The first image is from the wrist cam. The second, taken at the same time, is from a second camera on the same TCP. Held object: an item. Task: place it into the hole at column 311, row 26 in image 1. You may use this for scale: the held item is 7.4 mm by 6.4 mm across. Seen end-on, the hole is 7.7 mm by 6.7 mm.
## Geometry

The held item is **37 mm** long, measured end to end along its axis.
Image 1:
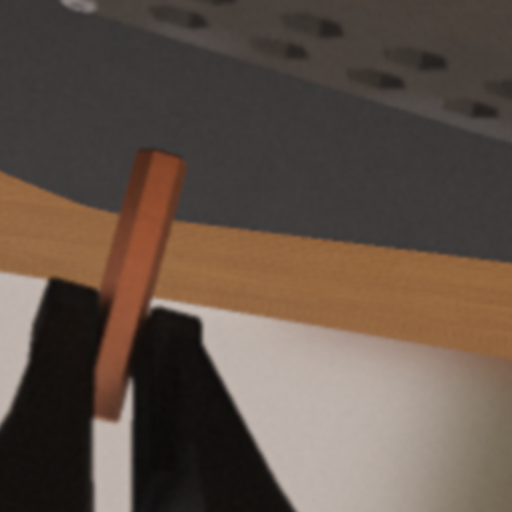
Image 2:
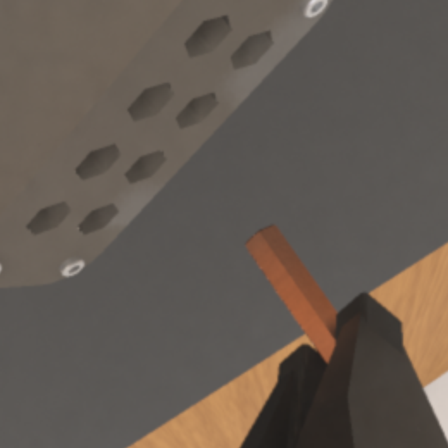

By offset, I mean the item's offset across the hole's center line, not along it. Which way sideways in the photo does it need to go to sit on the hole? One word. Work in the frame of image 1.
right
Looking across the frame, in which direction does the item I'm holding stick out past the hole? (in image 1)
To the left.
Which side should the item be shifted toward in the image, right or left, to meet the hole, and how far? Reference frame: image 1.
Right, 13.3 mm
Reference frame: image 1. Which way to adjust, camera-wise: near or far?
Near.
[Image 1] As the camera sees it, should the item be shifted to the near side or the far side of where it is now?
the near side
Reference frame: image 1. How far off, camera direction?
38.0 mm too far from the camera.
